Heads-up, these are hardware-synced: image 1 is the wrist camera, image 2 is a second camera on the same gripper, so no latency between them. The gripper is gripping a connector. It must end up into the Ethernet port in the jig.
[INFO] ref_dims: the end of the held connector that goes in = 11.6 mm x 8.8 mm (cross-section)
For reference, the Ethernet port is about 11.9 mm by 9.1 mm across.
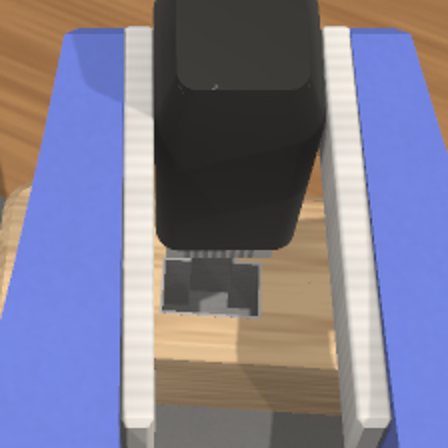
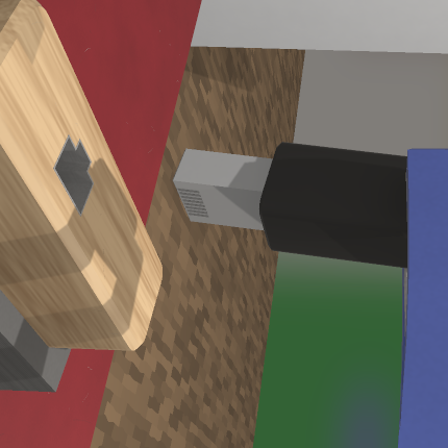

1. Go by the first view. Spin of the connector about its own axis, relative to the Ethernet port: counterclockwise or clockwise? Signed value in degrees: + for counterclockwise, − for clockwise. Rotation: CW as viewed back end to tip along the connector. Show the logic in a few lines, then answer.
Across its tip, its midline runs from (166,230) to (269,230)
Matched to the Ethernet port, that would run from (166,227) to (269,233)
So it's rolled about 4° counterclockwise
So: 4
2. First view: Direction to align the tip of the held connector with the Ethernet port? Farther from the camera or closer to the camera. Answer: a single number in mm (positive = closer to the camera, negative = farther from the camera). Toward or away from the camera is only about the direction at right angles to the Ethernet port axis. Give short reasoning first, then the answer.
The first view: tip at (217,230), Ethernet port at (211,287)
The second view: tip at (187,185), Ethernet port at (74,176)
Let g be the gap along the axis, d the offset away from the first view's camera, and s the offset to the right in the first view
s ≈ 0.1 mm
In the first view it looks 6.4 mm out along the axis: 0.38 g + 0.92 d = 6.4
In the second view it looks 17.2 mm out along the axis: 0.9 g + 0.3 d + 0.32 s = 17.2
Solving: g = 19.4 mm, d = -1.1 mm
So: -1.1
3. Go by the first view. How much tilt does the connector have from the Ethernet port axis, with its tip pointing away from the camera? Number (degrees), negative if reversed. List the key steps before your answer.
If it were straight, the connector would be seen about 25° from end-on
It's seen about 19° from end-on
Its back end leans 25 - 19 = 6° closer to the camera, so its tip points farther from the camera
So: 6
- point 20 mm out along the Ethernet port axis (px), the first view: (217,218)
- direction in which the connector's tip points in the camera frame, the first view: [0.01, 0.43, 0.90]
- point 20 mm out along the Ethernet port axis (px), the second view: (192,180)
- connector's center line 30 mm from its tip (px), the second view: (363,207)
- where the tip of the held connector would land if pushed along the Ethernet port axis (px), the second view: (72,181)
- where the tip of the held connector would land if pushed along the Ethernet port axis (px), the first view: (211,296)
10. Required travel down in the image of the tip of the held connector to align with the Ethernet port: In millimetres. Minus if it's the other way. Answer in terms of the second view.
-0.9
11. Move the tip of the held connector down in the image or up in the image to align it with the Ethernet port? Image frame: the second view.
up
